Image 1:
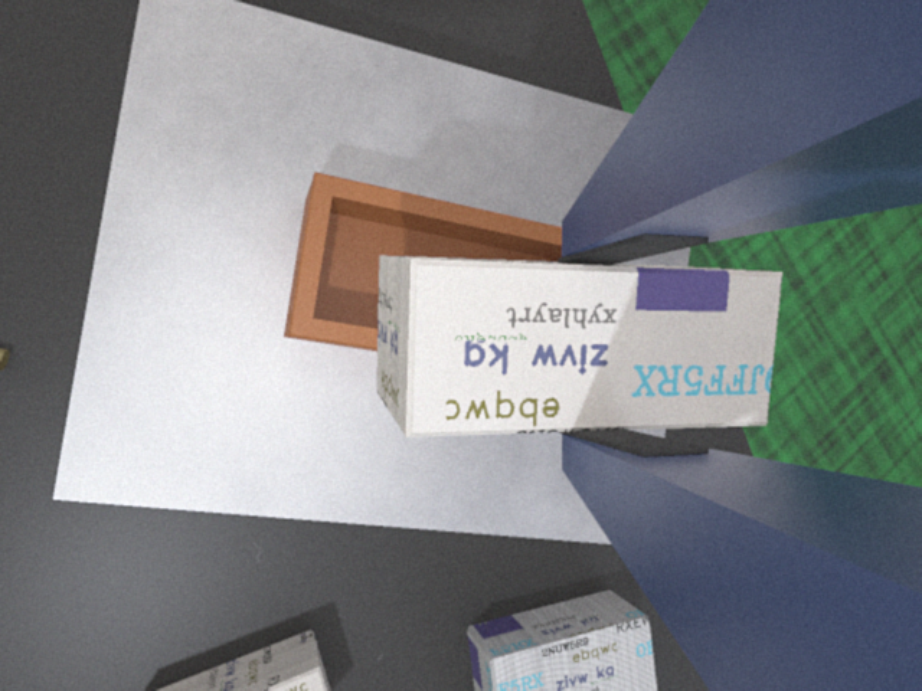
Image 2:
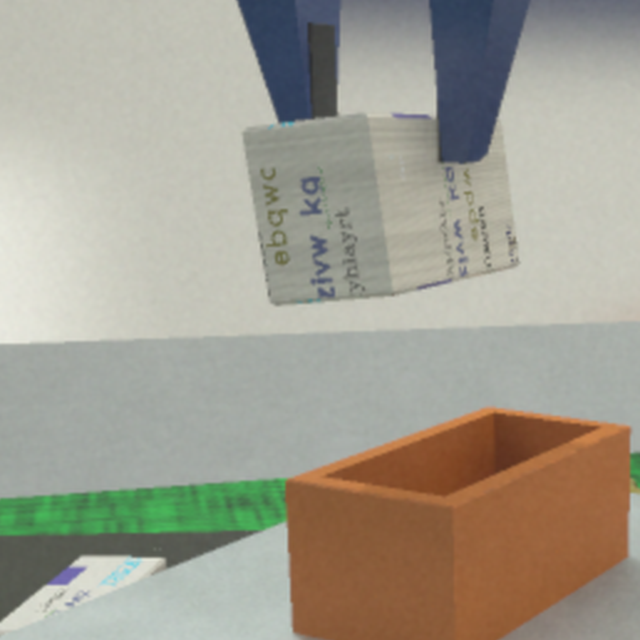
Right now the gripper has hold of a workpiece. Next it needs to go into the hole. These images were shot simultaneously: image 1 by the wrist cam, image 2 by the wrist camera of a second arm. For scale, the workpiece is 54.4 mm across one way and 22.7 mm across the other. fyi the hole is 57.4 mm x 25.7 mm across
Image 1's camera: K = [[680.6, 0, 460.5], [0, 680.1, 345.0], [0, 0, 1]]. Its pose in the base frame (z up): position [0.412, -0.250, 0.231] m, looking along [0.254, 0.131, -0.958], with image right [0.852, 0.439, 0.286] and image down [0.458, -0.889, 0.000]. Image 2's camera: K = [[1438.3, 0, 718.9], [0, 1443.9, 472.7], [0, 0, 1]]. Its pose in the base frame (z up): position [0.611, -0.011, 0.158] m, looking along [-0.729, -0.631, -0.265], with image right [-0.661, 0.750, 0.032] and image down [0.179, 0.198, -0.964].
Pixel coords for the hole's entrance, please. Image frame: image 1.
[455, 282]

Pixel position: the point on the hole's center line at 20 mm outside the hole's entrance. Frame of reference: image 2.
[470, 345]

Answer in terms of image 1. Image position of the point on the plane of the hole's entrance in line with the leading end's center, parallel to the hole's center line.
[477, 329]

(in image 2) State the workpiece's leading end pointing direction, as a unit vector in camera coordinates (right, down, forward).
[0.10, 0.97, 0.20]

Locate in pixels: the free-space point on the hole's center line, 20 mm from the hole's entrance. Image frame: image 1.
[484, 272]

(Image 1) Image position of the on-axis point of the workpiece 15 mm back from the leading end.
[565, 337]

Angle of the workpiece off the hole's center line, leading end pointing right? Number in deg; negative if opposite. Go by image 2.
6.7

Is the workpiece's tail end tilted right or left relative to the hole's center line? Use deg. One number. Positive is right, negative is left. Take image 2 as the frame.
-6.7

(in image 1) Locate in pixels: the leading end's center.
[531, 325]

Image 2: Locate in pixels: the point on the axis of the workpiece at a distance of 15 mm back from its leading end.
[393, 201]

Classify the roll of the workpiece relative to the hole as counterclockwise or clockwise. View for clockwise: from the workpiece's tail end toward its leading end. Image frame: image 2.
counterclockwise

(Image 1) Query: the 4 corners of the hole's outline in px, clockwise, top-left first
[332, 195], [581, 249], [565, 359], [312, 318]

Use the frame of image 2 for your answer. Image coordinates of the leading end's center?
[405, 285]

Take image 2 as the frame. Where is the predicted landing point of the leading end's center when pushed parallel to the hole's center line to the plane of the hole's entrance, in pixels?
[410, 451]

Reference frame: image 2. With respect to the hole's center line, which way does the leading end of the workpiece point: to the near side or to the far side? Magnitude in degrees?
5.0° to the near side

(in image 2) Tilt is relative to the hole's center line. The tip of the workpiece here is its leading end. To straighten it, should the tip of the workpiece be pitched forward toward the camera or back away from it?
The tip should be pitched back away from the camera.

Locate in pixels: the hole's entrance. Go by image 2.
[472, 449]

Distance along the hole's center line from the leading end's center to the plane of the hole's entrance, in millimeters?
31.1 mm
